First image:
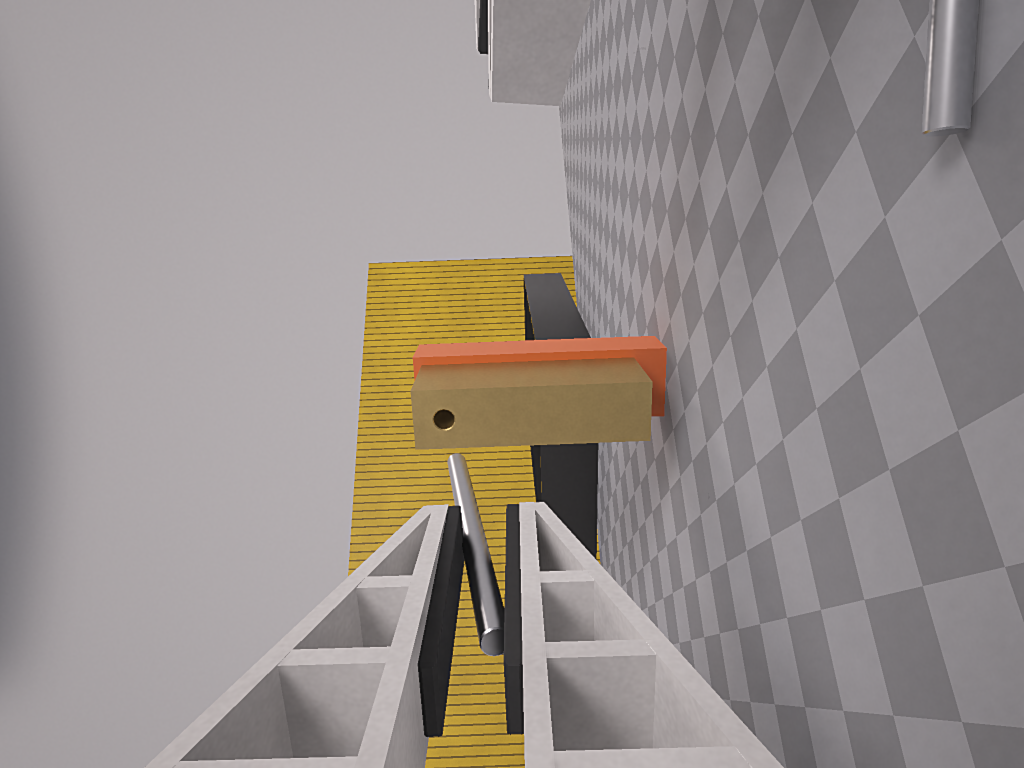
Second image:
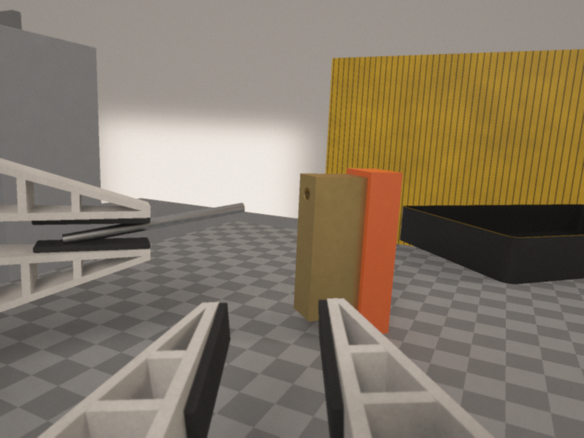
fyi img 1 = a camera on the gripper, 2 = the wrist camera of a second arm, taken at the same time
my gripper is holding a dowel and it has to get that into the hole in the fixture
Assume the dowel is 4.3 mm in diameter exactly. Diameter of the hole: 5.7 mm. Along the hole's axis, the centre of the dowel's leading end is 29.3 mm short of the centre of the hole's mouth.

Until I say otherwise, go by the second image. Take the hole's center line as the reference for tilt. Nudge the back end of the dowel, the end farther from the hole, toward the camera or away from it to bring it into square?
Away from it
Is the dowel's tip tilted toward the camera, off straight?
No.
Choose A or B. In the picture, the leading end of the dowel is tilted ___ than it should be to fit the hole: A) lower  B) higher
B
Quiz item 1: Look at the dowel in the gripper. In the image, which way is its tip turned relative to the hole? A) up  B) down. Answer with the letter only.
A
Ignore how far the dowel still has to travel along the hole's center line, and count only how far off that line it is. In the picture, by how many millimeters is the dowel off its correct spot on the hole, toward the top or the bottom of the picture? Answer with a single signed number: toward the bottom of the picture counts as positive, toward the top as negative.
+5 mm
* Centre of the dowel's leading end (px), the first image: [456, 461]
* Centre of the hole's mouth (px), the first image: [444, 419]
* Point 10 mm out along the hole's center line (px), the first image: [440, 433]
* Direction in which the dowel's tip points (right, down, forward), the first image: [-0.16, -0.22, 0.96]
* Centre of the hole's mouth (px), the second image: [306, 194]
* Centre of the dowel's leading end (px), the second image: [243, 207]
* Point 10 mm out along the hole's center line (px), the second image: [286, 194]
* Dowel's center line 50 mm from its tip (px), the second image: [118, 229]
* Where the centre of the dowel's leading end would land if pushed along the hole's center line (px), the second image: [306, 206]
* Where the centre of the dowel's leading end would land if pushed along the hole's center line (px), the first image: [463, 417]
